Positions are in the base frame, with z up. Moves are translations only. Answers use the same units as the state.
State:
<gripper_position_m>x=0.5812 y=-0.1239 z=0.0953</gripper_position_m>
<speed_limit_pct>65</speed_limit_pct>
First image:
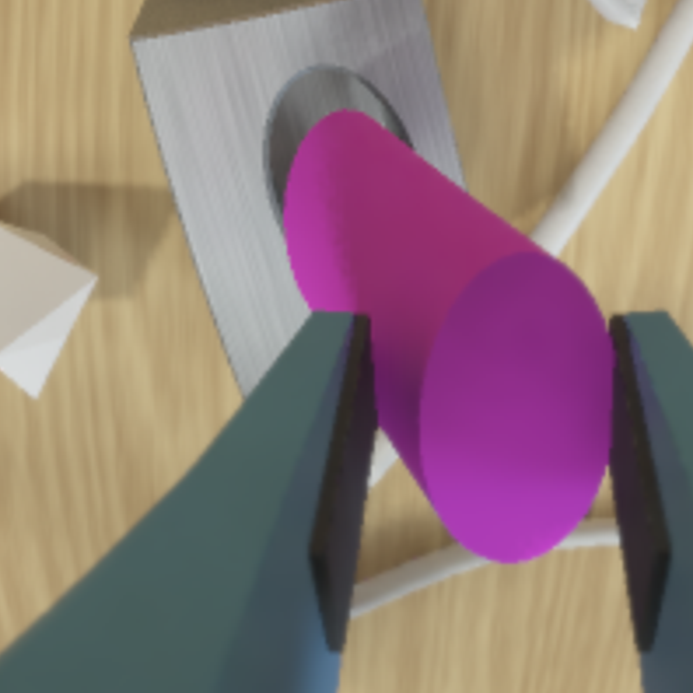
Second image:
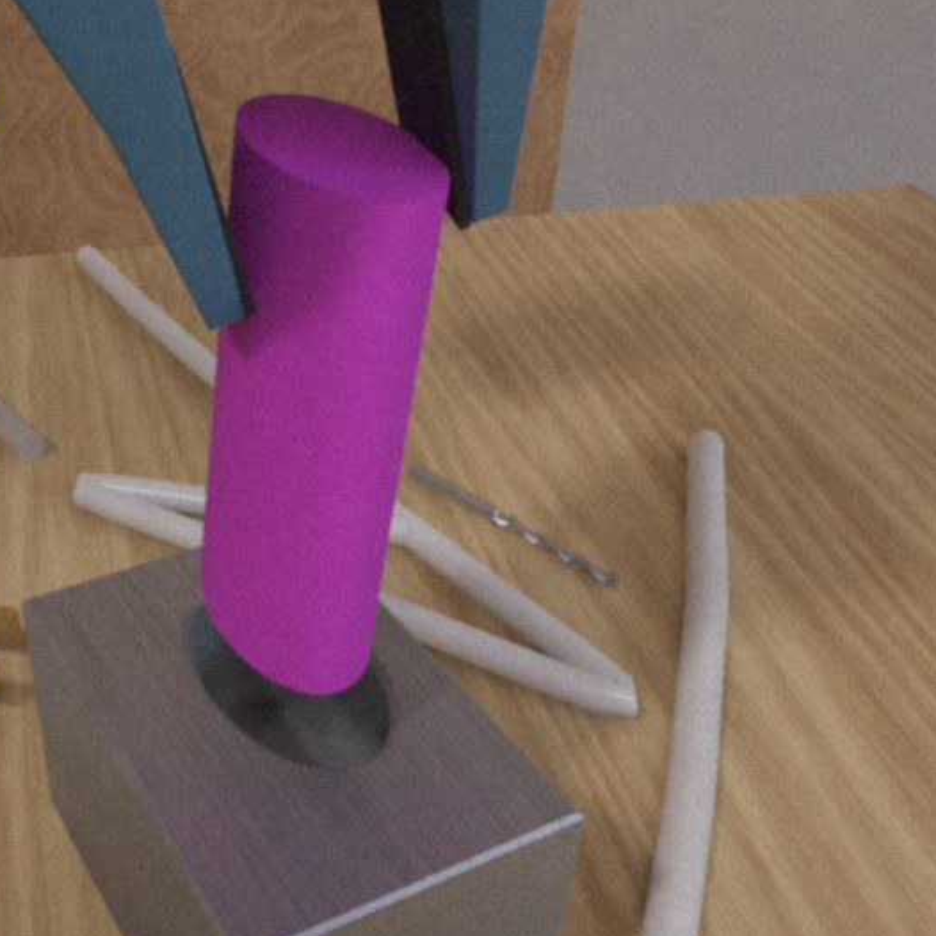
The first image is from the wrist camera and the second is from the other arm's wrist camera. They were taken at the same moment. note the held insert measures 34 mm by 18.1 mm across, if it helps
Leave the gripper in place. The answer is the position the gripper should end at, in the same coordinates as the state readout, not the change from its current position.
x=0.5812 y=-0.1239 z=0.0953
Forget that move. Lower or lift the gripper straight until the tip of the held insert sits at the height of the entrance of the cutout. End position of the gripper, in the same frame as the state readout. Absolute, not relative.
x=0.5812 y=-0.1239 z=0.0836
